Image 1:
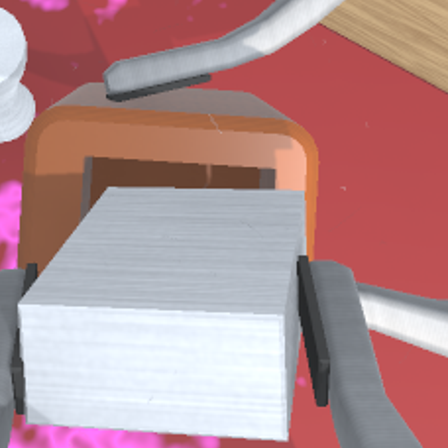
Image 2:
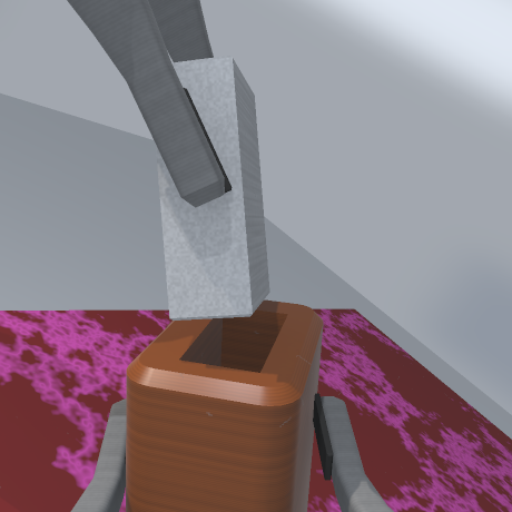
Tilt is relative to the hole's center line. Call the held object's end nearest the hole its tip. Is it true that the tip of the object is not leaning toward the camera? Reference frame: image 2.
No
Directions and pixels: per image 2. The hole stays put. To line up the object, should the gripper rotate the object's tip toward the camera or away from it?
Rotate the tip 12° away from the camera.
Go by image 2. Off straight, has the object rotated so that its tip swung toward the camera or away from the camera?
Toward the camera
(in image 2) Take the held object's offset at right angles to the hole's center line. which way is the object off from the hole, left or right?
left
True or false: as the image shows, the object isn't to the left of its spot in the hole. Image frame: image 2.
False
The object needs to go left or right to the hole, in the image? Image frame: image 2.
Right
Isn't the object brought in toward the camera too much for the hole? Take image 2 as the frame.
Yes
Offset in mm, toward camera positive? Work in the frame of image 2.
3.2 mm
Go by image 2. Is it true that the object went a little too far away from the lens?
No
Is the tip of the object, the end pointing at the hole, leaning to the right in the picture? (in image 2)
Yes
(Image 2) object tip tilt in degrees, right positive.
7
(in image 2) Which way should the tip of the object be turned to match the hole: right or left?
Left
